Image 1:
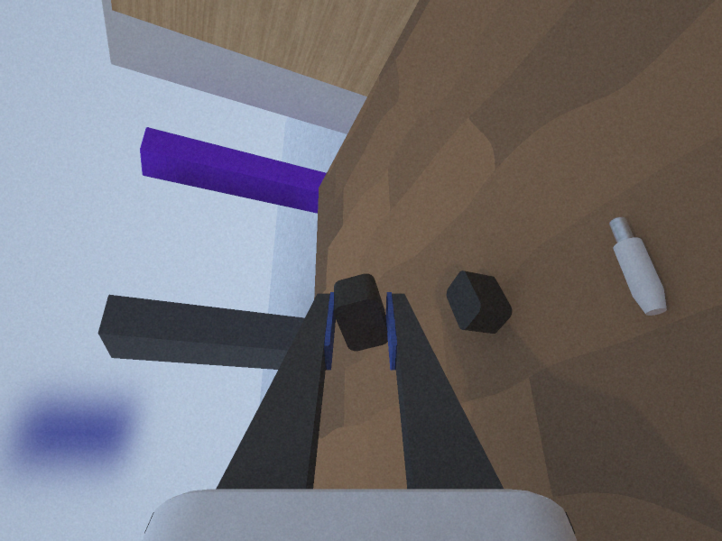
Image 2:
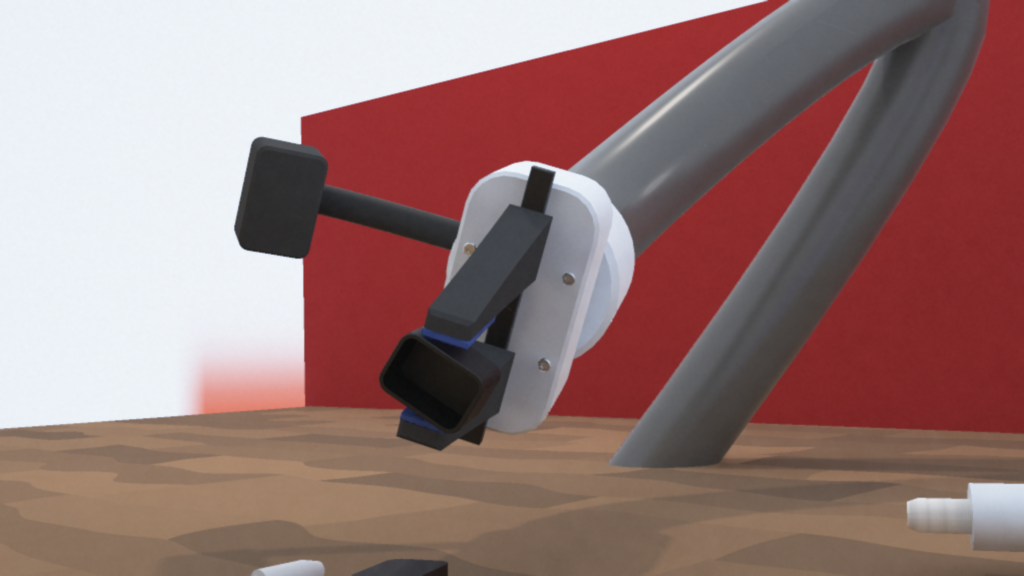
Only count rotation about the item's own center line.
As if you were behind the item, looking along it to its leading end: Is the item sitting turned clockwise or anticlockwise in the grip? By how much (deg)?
Anticlockwise, 16°

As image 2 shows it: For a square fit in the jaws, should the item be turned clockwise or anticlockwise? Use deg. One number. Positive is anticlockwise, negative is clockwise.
16
